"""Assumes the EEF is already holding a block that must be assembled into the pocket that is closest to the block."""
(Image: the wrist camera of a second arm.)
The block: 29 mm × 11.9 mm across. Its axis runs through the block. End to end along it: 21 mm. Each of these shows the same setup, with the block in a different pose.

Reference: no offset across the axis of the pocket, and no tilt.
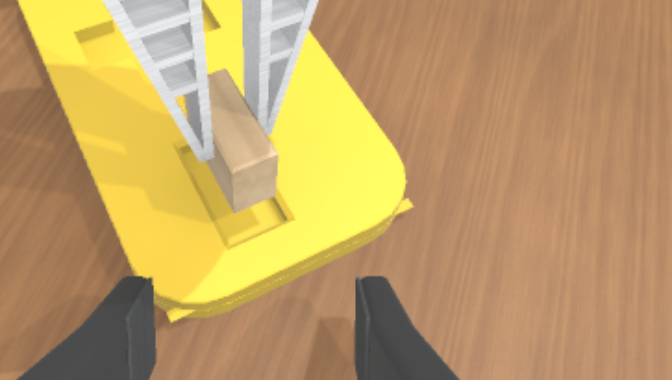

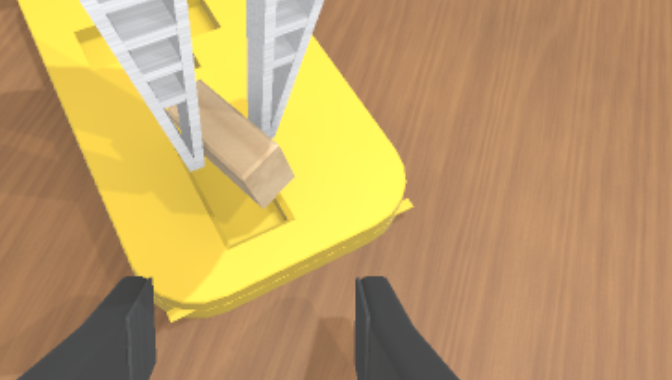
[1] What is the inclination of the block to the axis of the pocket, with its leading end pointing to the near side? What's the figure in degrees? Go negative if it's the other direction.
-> -8
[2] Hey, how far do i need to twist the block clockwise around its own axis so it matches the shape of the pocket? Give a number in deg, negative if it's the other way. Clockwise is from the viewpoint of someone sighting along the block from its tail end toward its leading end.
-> +17
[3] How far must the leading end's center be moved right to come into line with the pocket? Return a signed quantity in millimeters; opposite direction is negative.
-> -3.2
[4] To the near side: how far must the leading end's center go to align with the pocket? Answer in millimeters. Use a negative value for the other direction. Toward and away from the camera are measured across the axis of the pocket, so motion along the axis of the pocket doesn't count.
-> +1.2
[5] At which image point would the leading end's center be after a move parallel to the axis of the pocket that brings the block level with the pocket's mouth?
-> [243, 175]
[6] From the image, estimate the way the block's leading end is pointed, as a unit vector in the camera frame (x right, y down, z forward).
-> [0.18, 0.41, 0.90]

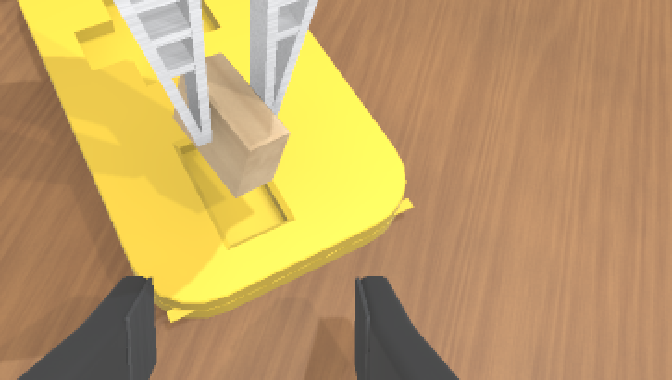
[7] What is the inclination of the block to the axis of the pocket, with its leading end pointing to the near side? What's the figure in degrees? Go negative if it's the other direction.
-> +4
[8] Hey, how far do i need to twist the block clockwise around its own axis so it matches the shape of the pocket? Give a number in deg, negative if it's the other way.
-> +9
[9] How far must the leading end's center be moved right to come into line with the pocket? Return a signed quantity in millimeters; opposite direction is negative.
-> +2.2
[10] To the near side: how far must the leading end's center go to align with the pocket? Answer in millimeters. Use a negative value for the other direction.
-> +1.6
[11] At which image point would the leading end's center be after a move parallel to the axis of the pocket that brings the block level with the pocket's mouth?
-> [223, 175]
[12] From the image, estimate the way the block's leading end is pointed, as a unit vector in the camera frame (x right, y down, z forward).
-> [-0.25, 0.60, 0.76]

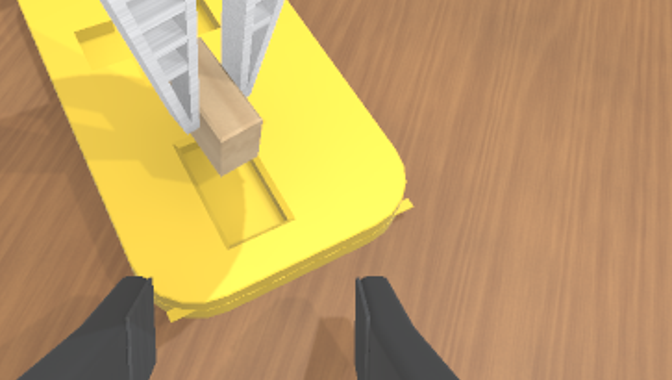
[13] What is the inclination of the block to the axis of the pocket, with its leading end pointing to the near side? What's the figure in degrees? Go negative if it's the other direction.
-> -6
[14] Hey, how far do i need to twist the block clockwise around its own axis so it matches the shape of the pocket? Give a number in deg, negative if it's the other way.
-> +7
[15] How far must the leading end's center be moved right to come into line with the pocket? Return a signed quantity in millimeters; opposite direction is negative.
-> +4.7
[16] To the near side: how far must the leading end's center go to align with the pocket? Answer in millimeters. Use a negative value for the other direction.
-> +12.3
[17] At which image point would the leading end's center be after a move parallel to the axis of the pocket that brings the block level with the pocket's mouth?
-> [212, 144]
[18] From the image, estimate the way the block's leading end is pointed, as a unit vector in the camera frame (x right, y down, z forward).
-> [-0.12, 0.45, 0.88]

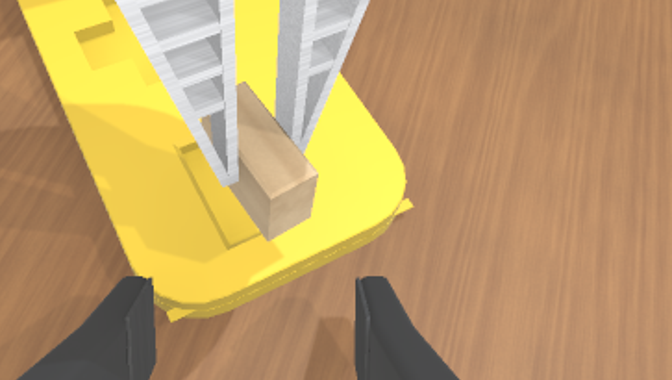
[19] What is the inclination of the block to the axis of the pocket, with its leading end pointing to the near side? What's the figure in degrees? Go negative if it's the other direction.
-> 0
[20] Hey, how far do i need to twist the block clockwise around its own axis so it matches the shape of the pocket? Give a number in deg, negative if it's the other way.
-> +6
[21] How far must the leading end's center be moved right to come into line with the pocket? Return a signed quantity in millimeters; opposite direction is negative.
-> -6.1
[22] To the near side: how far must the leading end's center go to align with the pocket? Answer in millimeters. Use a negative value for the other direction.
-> -13.8
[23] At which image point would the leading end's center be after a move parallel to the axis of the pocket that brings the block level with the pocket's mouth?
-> [255, 223]
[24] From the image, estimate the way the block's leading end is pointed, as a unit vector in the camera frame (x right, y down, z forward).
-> [-0.08, 0.55, 0.83]

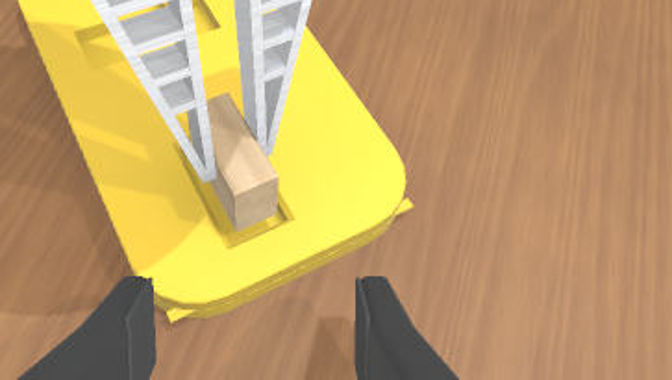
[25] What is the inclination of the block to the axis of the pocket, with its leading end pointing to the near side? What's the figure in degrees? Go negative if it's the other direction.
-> 0
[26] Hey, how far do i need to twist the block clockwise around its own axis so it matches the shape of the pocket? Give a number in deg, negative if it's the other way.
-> 0
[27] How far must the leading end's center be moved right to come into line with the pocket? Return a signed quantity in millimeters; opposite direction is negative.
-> -0.4
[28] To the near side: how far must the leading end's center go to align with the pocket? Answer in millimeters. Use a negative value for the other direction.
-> -0.9
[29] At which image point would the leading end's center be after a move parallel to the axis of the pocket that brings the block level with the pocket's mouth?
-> [233, 182]
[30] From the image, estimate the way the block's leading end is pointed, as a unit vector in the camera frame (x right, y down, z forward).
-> [-0.06, 0.55, 0.84]

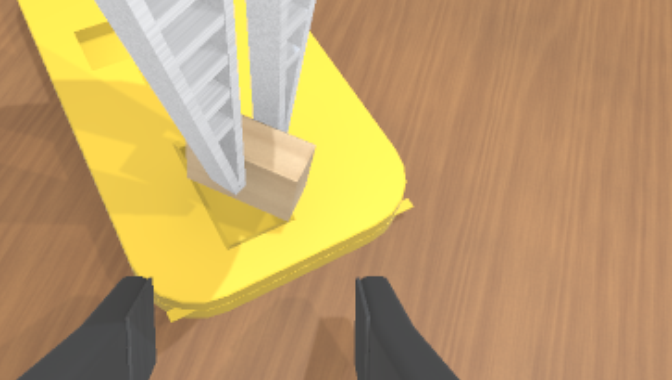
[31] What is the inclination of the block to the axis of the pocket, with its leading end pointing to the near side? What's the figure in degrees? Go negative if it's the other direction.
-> +1
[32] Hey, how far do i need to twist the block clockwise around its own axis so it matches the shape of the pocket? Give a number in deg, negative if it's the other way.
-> +39
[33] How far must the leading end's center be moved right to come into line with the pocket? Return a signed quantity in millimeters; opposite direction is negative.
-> -4.0
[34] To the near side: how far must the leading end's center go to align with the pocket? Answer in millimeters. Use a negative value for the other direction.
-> -5.0
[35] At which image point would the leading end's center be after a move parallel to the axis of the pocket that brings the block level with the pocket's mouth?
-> [246, 195]
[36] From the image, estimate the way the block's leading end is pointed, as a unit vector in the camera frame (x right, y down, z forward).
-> [-0.13, 0.56, 0.82]

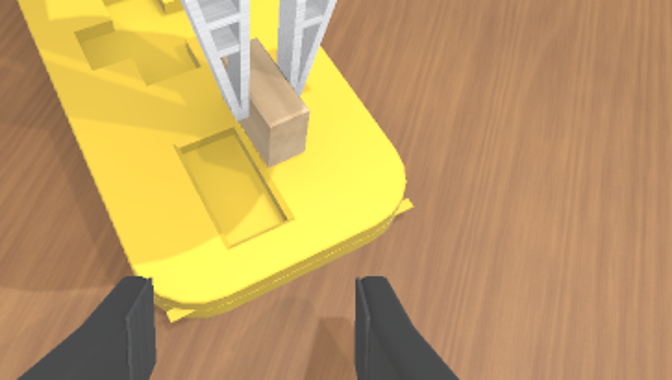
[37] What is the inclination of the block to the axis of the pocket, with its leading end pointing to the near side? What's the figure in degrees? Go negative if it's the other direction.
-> 0
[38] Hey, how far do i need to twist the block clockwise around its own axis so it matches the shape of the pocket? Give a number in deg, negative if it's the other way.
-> +2
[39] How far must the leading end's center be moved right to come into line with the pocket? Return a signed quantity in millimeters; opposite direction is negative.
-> -8.8
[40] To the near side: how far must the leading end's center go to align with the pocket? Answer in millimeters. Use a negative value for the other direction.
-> +18.7
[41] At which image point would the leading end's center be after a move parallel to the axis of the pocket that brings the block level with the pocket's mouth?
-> [262, 124]
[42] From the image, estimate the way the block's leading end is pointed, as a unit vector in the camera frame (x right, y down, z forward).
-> [-0.06, 0.55, 0.84]
